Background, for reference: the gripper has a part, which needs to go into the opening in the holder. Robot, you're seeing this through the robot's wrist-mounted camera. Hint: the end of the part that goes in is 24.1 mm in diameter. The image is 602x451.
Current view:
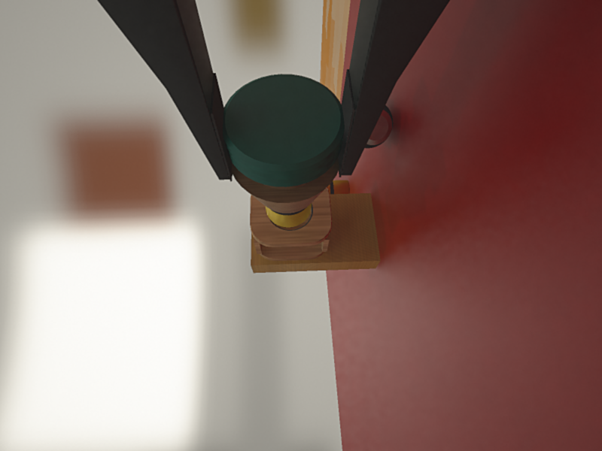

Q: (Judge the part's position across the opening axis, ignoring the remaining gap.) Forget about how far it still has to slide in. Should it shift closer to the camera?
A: No

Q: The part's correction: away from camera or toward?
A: Away from the camera.

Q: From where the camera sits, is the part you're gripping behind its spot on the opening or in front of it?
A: In front

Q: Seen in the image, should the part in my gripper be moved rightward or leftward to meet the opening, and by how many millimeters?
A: Rightward, 0.9 mm

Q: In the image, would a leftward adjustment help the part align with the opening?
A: No

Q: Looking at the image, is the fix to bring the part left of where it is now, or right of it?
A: The fix is to bring it right.
